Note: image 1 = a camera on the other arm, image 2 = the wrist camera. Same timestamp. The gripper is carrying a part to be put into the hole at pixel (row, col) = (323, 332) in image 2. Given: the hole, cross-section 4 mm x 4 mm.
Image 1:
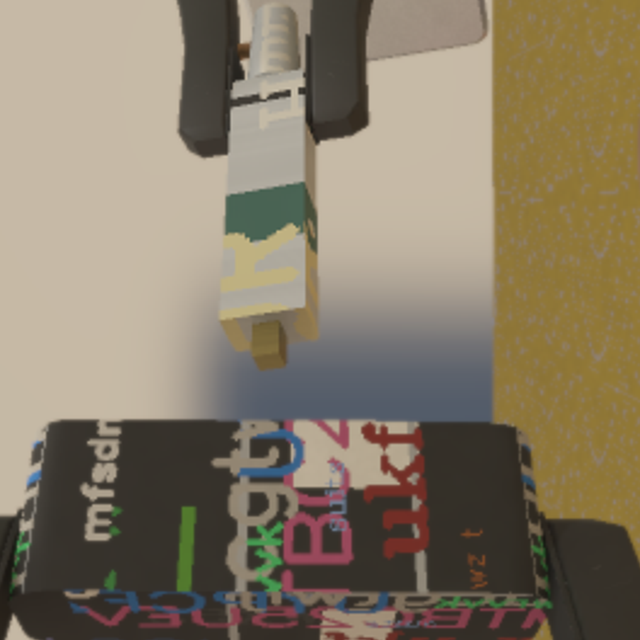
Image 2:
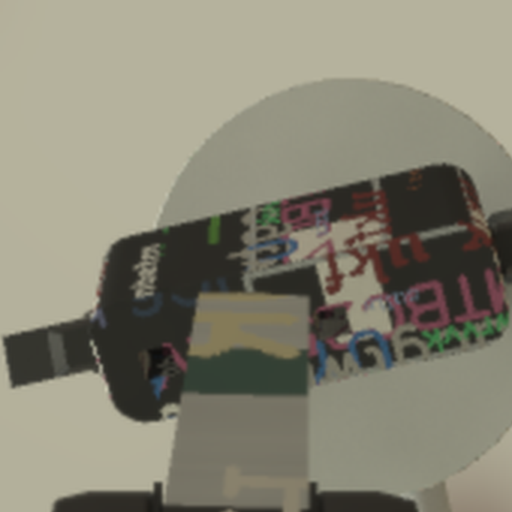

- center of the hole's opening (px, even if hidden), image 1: (320, 453)
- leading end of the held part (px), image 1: (268, 361)
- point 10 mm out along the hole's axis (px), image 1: (319, 364)
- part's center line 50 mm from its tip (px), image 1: (274, 80)
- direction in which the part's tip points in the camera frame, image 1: [0.00, 0.69, -0.73]
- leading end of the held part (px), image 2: (254, 307)
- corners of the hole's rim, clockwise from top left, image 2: (311, 312), (344, 305), (352, 333), (320, 341)
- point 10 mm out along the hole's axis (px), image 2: (336, 371)
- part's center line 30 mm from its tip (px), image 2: (242, 463)
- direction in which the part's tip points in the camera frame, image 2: [0.02, -0.21, 0.98]
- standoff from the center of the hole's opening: 18 mm
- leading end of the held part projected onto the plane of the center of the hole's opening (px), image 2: (255, 227)
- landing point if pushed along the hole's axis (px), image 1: (266, 507)

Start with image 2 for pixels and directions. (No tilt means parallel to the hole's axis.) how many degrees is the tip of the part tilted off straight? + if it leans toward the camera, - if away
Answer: -6°

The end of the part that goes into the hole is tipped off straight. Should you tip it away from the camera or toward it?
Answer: toward

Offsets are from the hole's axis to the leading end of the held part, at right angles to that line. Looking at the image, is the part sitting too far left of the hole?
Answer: Yes

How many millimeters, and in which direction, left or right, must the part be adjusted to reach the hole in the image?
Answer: 9 mm, right

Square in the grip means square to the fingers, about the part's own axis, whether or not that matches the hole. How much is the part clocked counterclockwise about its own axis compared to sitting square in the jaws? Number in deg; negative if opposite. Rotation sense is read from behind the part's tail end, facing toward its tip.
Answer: 0

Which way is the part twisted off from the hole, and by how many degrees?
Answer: Clockwise, 15°

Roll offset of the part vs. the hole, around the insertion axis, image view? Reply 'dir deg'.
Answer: cw 15

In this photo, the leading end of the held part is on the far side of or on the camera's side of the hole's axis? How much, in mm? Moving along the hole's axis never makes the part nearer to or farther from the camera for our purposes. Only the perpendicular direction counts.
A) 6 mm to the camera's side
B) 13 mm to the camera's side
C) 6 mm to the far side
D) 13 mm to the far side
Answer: B

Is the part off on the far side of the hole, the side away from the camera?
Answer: No

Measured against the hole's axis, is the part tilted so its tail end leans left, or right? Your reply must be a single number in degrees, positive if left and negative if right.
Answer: 1

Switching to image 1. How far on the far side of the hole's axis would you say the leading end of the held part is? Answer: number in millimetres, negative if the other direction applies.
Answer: 14

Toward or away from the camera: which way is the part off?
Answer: Away from the camera
